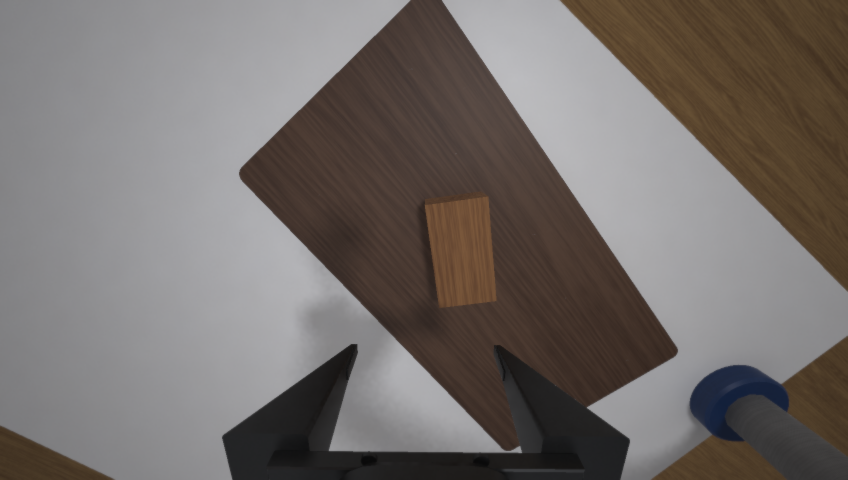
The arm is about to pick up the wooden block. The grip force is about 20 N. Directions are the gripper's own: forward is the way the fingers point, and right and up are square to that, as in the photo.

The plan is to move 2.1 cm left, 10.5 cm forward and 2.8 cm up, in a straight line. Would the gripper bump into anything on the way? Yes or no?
No

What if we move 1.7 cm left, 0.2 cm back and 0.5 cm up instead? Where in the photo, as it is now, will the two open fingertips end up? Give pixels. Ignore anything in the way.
[323, 342] and [462, 343]

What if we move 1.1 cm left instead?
[338, 348] and [473, 349]

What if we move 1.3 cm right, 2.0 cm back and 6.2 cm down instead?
[381, 473] and [519, 474]

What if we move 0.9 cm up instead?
[356, 334] and [494, 335]
